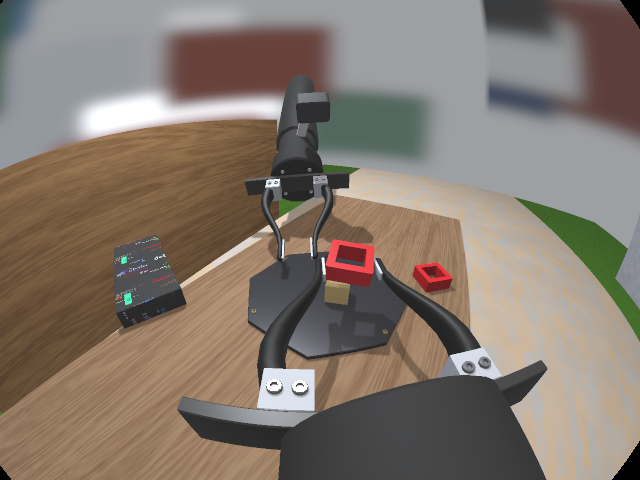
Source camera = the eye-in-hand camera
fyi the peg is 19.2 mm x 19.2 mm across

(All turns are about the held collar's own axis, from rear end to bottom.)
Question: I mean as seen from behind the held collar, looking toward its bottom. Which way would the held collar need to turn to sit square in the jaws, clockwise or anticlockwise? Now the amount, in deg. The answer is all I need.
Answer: 13.5 degrees anticlockwise
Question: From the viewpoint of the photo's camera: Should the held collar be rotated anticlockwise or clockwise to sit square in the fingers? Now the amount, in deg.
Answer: 13.5 degrees anticlockwise
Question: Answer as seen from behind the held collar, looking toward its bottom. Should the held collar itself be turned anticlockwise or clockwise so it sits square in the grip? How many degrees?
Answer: 13.5 degrees anticlockwise
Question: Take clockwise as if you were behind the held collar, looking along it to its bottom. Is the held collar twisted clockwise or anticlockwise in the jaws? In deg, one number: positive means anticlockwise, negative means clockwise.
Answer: -13.5
